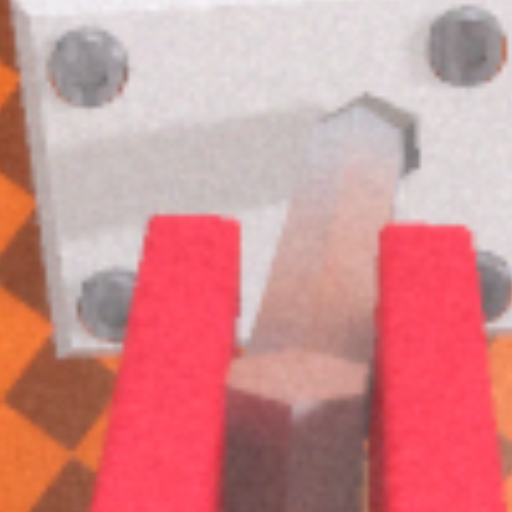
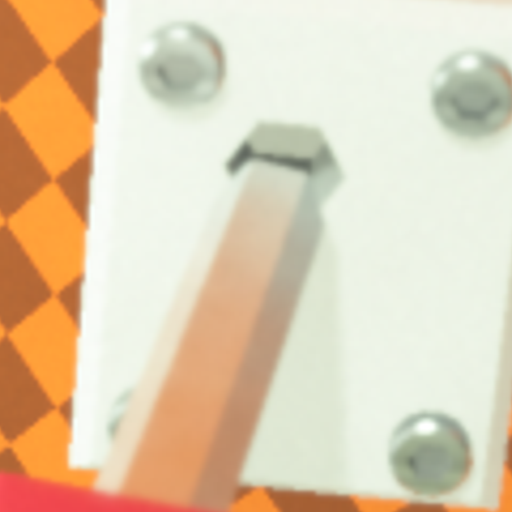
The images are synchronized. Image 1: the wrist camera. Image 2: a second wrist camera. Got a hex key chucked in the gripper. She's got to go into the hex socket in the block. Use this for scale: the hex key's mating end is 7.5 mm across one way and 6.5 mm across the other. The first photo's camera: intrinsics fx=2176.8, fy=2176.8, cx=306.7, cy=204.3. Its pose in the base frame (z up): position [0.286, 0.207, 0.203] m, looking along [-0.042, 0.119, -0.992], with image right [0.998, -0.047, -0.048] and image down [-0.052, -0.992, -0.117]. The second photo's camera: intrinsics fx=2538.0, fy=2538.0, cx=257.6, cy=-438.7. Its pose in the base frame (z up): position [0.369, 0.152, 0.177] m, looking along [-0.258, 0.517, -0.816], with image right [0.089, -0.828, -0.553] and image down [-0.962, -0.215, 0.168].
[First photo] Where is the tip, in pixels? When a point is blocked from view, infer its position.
(357, 153)
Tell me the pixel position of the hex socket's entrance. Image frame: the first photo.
(369, 144)
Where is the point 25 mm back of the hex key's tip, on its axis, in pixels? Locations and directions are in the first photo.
(336, 252)
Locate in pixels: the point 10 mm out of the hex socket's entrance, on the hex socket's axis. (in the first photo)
(370, 200)
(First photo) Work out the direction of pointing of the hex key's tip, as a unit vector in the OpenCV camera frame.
[0.07, -0.27, 0.96]
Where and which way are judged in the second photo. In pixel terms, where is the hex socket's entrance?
(284, 171)
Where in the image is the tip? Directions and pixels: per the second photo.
(272, 204)
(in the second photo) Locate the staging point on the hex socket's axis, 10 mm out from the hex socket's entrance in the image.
(280, 247)
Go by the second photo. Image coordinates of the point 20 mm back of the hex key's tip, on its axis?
(207, 378)
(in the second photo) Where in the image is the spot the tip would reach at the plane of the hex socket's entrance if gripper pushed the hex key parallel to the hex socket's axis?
(274, 182)
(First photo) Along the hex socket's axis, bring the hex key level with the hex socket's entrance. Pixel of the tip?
(356, 137)
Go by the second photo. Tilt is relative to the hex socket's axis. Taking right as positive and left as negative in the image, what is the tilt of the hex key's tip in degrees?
10°
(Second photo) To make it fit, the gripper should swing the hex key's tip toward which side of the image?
Left
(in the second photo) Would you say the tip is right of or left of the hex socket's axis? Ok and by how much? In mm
1 mm left
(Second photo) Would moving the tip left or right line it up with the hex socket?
right
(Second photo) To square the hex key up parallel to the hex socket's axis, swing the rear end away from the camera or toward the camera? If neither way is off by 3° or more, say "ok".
ok
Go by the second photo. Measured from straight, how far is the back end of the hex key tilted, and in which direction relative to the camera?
2°, away from the camera
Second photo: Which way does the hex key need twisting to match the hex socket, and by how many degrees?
Counterclockwise, 6°
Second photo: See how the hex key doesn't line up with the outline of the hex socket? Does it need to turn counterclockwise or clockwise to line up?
counterclockwise
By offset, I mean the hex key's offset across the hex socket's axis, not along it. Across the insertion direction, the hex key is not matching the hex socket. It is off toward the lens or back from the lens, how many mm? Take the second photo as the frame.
Back from the lens, 1 mm.
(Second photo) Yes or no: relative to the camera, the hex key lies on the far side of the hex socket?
Yes
